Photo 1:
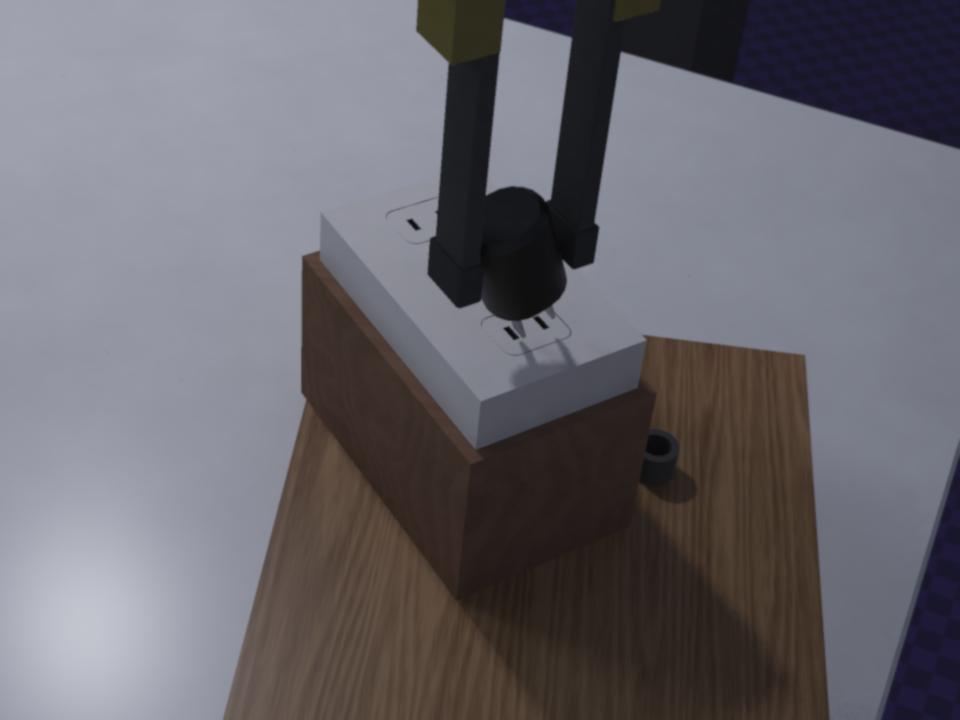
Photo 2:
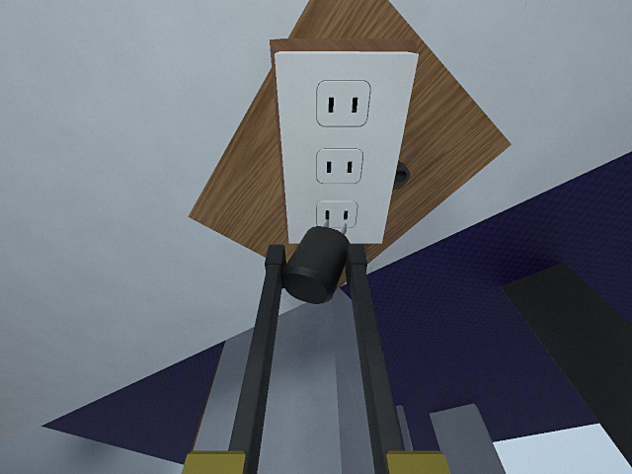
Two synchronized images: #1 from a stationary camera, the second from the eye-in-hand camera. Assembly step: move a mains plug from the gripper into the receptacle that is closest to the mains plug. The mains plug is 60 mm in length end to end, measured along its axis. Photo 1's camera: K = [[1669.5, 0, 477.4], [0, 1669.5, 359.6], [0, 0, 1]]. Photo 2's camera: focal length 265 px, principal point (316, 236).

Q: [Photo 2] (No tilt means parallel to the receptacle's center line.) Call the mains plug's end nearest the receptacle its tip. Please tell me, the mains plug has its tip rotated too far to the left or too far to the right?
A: Too far to the right.

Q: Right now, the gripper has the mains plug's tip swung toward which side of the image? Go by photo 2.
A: Right

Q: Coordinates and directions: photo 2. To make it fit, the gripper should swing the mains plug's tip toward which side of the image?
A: Left

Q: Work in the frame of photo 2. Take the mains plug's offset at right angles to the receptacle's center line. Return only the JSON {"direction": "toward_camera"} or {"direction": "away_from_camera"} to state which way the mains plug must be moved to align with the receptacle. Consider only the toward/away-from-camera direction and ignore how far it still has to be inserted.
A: {"direction": "toward_camera"}

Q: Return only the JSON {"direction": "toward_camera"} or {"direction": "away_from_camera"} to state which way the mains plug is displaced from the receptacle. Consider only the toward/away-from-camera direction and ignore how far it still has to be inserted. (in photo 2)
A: {"direction": "away_from_camera"}
